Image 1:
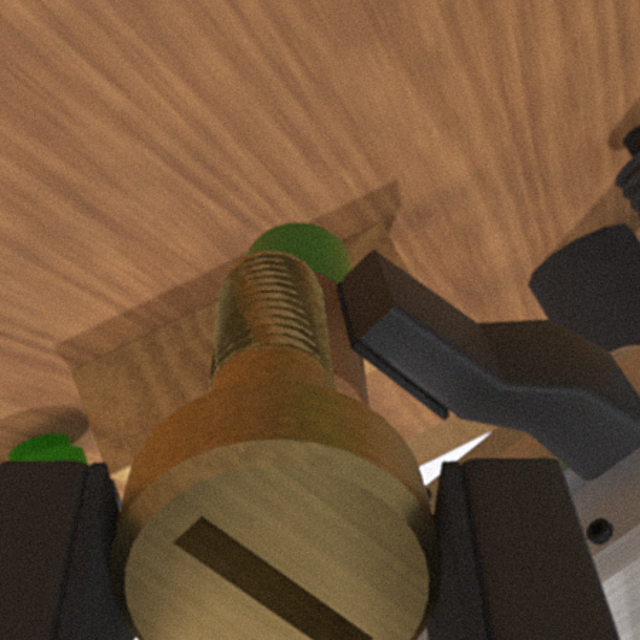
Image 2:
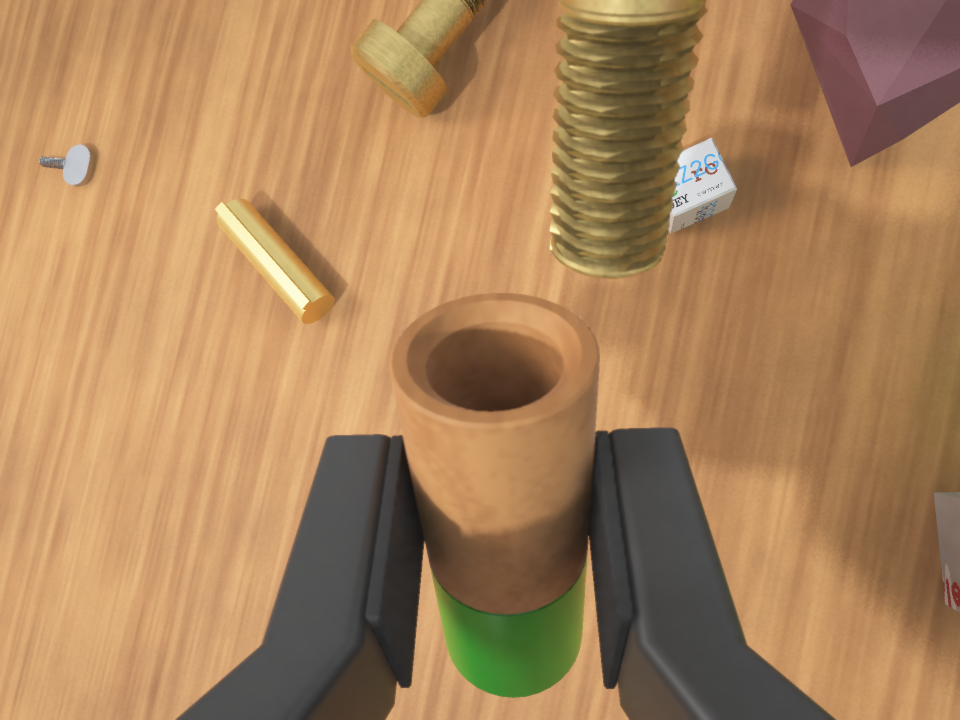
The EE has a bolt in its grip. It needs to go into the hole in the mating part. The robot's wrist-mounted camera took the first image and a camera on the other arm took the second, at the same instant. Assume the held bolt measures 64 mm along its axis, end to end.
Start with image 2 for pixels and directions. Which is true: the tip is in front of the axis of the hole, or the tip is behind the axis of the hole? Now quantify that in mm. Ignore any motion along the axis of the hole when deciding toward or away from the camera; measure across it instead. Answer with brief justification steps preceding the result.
Image 2: tip at (606, 248), hole at (493, 350)
Image 1: tip at (270, 297), hole at (295, 428)
Let g be the gap along the axis, d the offset away from image 2's camera, and s the offset to the right in image 2
s ≈ 14.2 mm
In image 2 it looks 12.8 mm out along the axis: 0.78 g + 0.63 d - 0.07 s = 12.8
In image 1 it looks -19.7 mm out along the axis: 0.54 g - 0.6 d - 0.59 s = -19.7
Solving: g = 1.4 mm, d = 20.1 mm
=> 20.1 mm behind
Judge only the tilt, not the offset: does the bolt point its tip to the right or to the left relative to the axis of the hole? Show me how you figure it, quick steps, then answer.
Tip at (606, 248)
20 mm back along its center line: (621, 102)
If it were straight, that would be at (615, 100)
The difference has a component of 4.8 px to the right
At about 8.66 px/mm, that's 4.8 / 8.66 = 0.6 mm
Its rear end leans asin(0.6 / 20) = 2° that way, so its tip points to the left
=> Left
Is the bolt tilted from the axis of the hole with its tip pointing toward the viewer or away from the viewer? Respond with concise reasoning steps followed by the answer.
If it were straight, the bolt would be seen about 59° from end-on
It's seen about 58° from end-on
Its rear end leans 59 - 58 = 1° toward the viewer, so its tip points away from the viewer
=> Away
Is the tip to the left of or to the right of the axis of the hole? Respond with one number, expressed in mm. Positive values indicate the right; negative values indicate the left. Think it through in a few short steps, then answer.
Tip at (606, 248), hole at (493, 350)
Gap along the axis ≈ 1.6 mm
Pushed straight in, it lands at (605, 258)
Its miss has a component of 111.2 px to the right
Scale that way ≈ 7.83 px/mm
Offset = 111.2 / 7.83 = 14.2 mm
=> 14.2
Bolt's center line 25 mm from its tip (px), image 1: (271, 378)
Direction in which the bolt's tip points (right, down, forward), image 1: [0.03, -0.45, 0.89]
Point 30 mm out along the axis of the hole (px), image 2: (474, 88)
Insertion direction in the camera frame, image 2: [0.07, 0.76, 0.64]
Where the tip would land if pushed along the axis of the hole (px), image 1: (270, 292)
